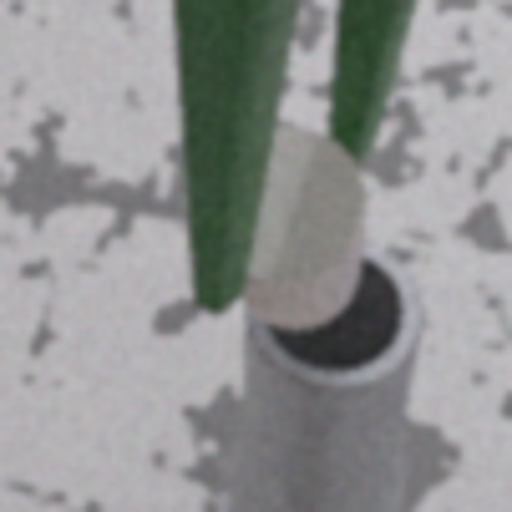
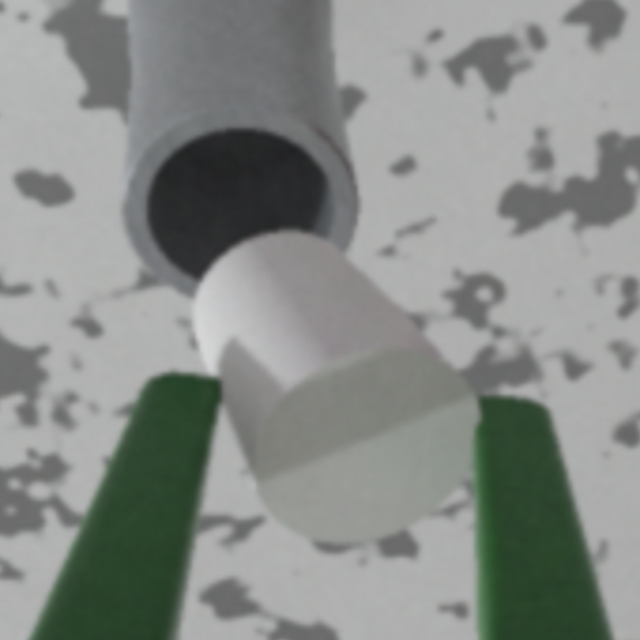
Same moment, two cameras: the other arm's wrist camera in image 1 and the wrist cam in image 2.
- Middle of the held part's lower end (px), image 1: [296, 267]
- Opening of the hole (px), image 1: [334, 309]
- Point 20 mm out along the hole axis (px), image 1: [342, 234]
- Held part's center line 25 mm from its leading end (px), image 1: [286, 208]
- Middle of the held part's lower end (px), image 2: [277, 307]
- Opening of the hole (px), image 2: [240, 210]
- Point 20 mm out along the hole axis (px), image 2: [245, 311]
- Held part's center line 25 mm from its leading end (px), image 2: [362, 438]
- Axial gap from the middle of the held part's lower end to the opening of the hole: 12 mm
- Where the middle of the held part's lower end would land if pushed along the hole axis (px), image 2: [272, 249]
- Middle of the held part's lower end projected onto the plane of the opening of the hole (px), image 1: [292, 310]
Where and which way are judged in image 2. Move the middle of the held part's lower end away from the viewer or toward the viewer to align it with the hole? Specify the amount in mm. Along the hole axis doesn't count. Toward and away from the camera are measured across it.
Toward, 5 mm
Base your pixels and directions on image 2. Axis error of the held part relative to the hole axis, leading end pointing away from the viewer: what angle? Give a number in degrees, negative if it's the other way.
2
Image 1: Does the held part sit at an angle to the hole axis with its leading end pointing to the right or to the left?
Right
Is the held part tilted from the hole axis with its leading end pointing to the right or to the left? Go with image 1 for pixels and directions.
Right
